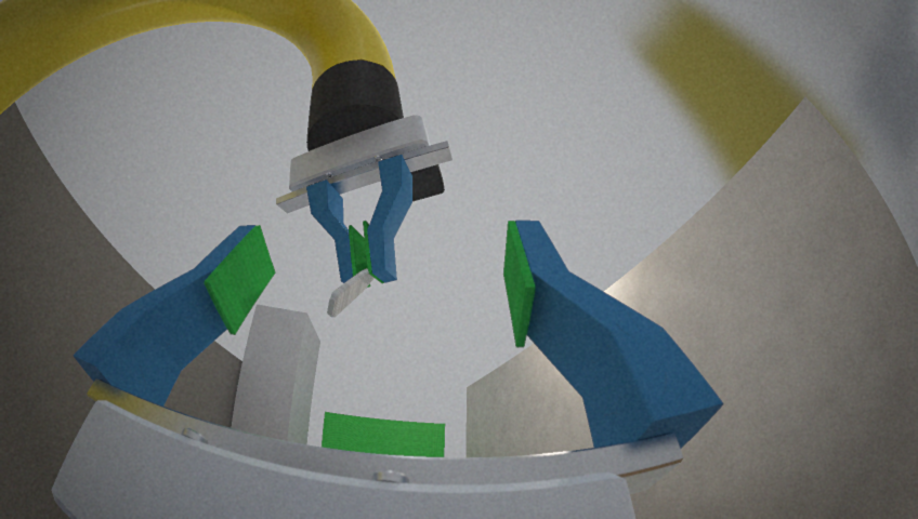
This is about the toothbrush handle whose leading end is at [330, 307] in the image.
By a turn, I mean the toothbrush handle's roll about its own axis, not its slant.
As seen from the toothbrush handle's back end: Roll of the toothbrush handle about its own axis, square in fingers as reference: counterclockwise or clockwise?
counterclockwise
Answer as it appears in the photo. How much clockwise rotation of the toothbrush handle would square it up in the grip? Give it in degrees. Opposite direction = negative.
-32
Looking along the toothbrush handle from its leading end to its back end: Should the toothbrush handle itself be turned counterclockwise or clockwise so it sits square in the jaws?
counterclockwise
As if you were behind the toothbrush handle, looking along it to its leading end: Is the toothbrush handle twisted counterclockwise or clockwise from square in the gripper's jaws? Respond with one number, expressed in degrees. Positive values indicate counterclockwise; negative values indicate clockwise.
32
